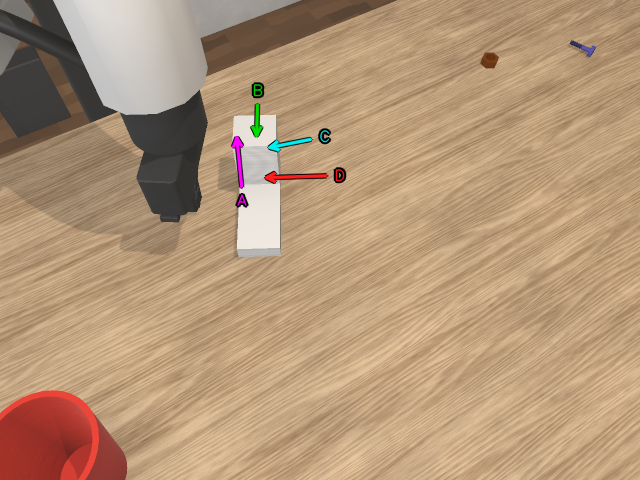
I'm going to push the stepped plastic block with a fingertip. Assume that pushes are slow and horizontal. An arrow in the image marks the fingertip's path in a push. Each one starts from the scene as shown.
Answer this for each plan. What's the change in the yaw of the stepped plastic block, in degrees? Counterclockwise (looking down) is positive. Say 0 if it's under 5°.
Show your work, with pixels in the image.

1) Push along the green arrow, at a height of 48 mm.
Center of mass: (258, 173)
Path: (257, 104) to (256, 135)
The line of the push goes through the center of mass.
That leaves almost no lever to turn it.
Answer: 0

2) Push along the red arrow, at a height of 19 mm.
Center of mass: (258, 173)
Path: (325, 175) to (266, 177)
The line of the push goes through the center of mass.
That leaves almost no lever to turn it.
Answer: 0
